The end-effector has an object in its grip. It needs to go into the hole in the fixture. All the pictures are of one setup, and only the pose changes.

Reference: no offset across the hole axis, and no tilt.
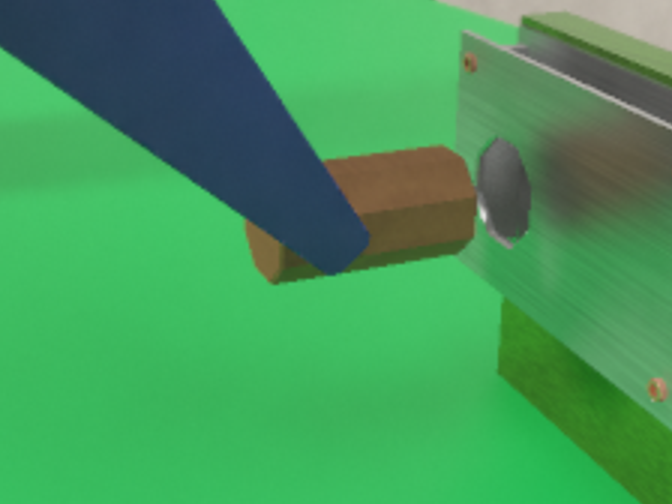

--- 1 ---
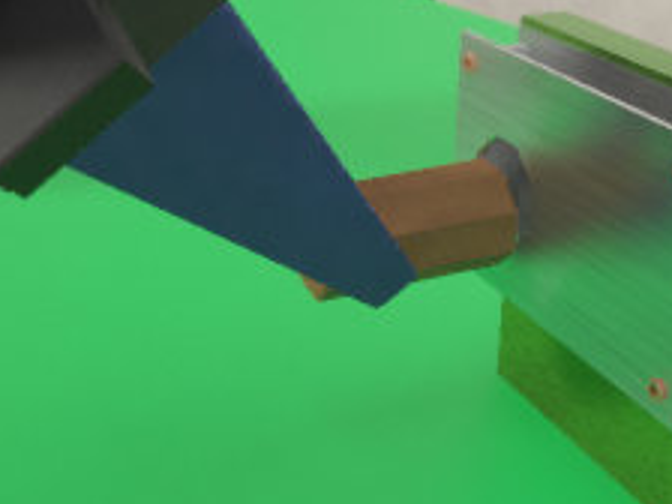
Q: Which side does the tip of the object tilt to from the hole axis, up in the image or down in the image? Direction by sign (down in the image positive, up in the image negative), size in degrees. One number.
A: -2.0
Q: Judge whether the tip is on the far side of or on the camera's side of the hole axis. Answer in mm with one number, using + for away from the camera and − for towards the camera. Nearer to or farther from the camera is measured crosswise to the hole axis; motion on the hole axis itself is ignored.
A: 2.0
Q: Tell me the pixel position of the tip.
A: (494, 210)
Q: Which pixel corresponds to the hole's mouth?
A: (501, 191)
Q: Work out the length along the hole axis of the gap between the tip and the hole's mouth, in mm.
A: 1.2 mm

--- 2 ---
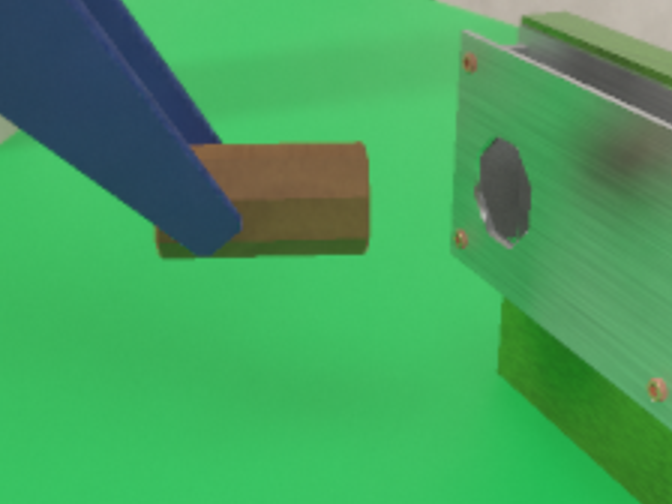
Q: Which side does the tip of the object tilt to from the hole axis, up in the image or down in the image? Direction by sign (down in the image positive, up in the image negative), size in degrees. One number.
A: 7.1
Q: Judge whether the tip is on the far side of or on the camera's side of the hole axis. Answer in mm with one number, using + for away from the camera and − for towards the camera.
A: 2.1
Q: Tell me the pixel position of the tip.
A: (366, 198)
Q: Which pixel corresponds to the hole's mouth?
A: (501, 191)
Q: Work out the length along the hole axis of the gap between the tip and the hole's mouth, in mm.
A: 28.4 mm

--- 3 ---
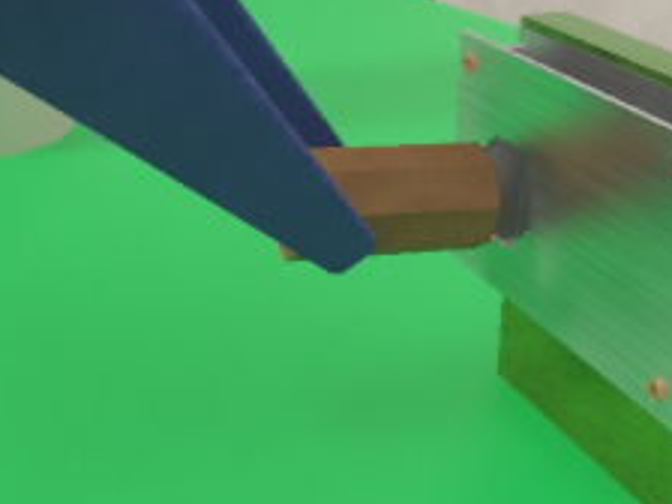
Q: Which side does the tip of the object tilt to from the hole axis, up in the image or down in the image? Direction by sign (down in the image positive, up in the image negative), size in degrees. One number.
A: 4.9
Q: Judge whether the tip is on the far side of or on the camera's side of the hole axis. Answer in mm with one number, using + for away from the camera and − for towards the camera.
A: -0.1
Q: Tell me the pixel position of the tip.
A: (479, 195)
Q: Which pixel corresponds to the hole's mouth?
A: (501, 191)
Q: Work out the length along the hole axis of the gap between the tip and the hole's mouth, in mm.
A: 5.2 mm

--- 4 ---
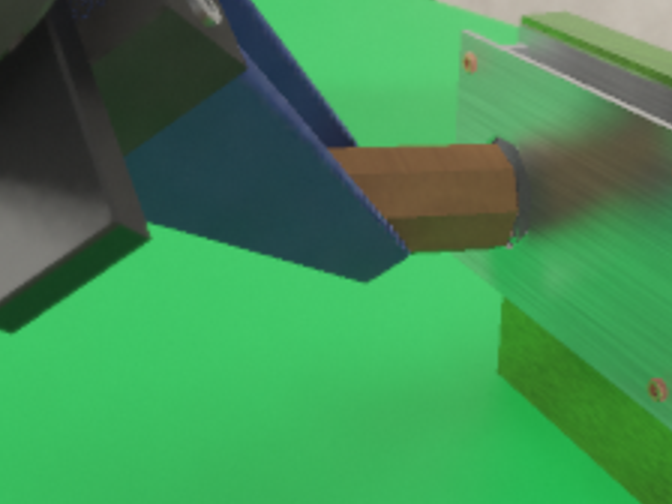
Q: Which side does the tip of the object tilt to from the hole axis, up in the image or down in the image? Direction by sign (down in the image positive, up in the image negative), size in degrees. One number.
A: 5.4
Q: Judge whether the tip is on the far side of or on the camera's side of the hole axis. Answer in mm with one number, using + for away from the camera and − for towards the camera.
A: -1.6
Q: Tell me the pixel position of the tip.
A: (494, 197)
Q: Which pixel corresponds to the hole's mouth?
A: (501, 191)
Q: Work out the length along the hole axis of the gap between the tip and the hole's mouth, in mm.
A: 2.6 mm

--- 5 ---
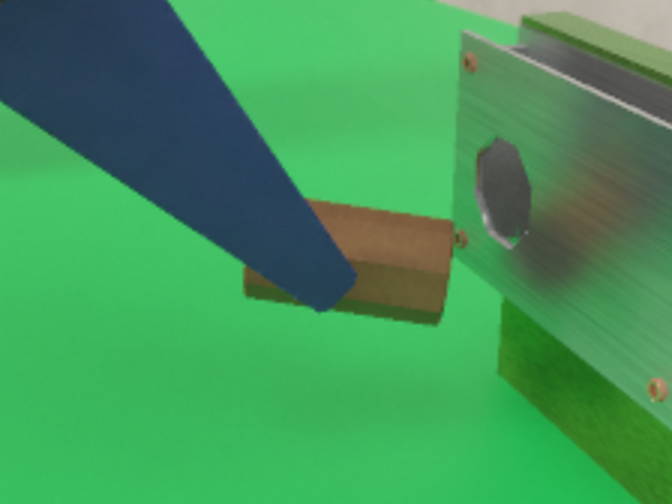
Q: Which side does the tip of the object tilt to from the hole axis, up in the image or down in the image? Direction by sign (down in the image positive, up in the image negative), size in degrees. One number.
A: 17.8
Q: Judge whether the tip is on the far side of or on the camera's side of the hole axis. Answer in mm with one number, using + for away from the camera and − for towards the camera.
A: 7.5
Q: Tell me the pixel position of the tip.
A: (447, 273)
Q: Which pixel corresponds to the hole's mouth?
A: (501, 191)
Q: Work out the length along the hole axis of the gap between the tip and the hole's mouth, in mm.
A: 11.3 mm

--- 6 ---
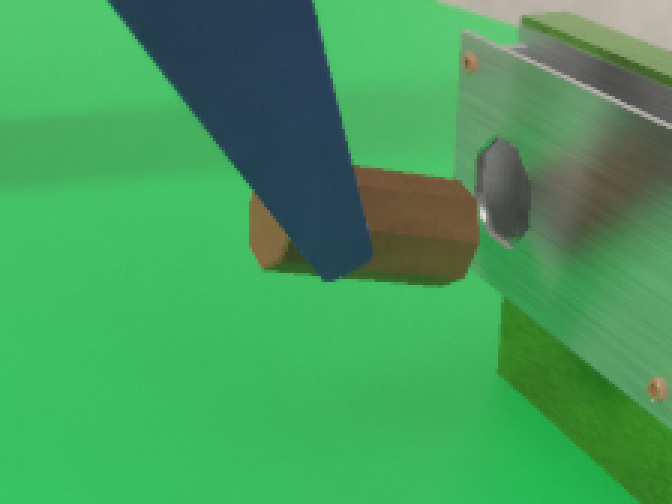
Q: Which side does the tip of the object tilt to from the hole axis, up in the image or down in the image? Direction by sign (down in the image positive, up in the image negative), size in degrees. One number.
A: 13.5
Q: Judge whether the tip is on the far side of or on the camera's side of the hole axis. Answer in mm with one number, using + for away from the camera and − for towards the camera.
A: 2.9
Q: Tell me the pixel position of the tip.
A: (452, 234)
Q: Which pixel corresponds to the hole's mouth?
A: (501, 191)
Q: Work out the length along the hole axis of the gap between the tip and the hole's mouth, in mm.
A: 10.8 mm

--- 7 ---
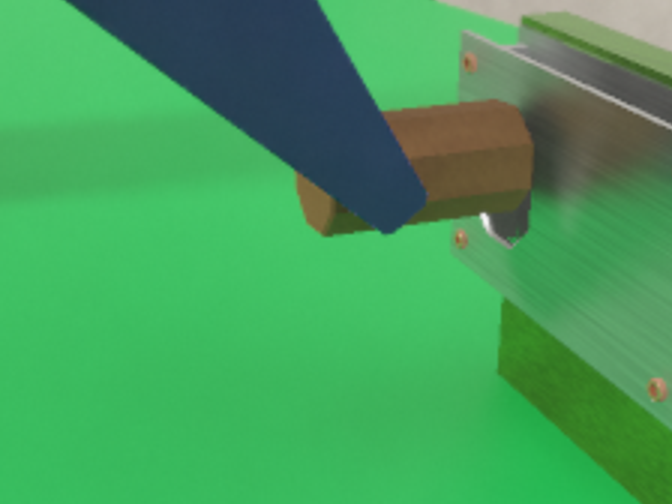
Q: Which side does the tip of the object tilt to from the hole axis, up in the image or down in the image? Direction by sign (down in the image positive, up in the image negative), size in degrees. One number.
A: 0.7
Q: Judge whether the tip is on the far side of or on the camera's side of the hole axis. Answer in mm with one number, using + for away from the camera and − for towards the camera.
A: -10.2
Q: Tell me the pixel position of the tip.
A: (508, 154)
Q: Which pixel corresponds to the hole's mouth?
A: (501, 191)
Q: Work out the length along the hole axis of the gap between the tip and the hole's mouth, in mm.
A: 3.1 mm
